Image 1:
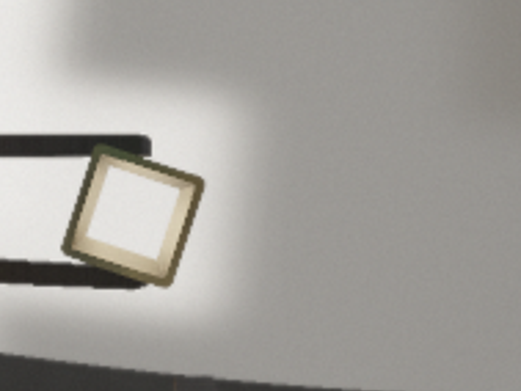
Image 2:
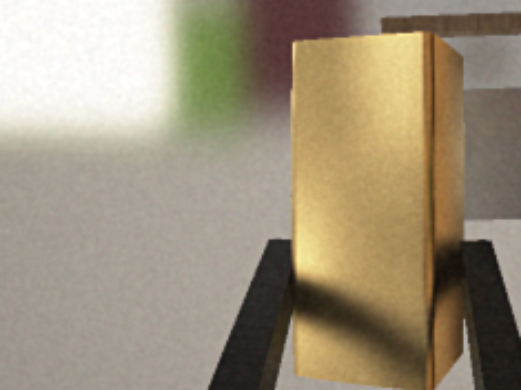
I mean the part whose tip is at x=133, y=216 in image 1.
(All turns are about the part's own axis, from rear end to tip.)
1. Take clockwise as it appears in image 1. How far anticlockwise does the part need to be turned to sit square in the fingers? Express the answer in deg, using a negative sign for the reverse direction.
17
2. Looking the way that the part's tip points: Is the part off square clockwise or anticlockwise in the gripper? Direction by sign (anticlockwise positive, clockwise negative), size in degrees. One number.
17
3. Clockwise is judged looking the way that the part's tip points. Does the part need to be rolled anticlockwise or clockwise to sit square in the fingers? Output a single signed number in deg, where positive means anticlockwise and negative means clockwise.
-17
